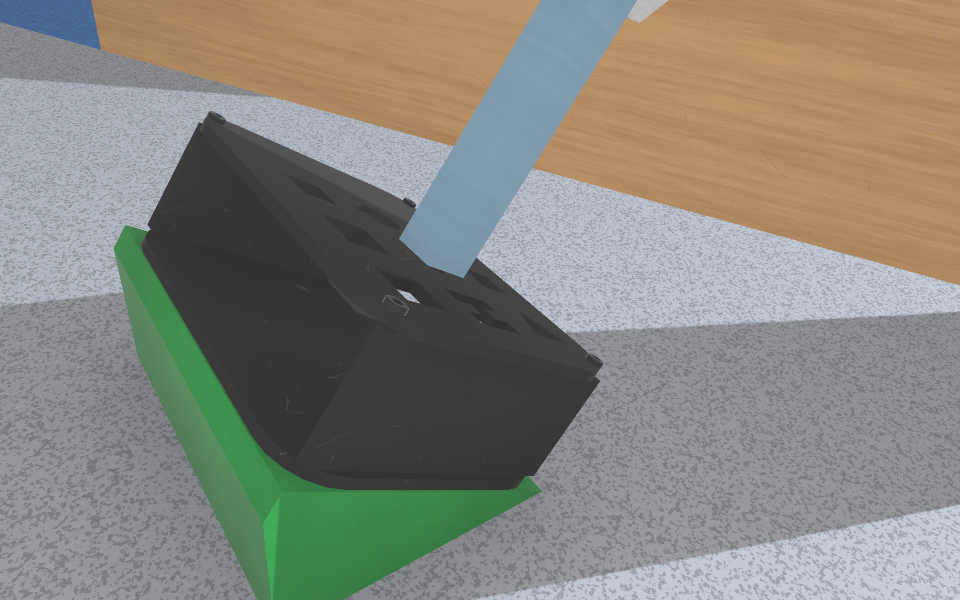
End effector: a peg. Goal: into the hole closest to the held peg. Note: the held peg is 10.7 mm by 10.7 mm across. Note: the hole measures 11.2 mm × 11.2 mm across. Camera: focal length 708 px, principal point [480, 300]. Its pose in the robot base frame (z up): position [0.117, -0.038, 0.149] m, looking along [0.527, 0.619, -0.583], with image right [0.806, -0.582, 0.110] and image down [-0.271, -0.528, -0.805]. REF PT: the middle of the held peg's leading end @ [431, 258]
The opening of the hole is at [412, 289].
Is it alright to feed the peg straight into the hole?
Yes. It's lined up and straight, so slide it straight in.
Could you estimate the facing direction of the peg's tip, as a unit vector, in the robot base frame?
[-0.54, 0.00, -0.84]
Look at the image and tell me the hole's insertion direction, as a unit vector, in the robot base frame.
[-0.54, 0.00, -0.84]
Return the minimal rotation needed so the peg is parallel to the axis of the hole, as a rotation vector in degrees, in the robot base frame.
[0, 0, 0]
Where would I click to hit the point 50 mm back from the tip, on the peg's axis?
[568, 33]
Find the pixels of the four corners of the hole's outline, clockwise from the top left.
[378, 269], [416, 281], [445, 310], [407, 298]
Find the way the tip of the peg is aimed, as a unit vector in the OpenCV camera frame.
[-0.53, 0.82, 0.21]
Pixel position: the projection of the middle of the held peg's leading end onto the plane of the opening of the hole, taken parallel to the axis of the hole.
[412, 289]
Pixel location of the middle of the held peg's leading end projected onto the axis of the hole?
[431, 258]
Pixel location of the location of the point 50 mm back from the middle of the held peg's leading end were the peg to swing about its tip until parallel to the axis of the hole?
[568, 33]
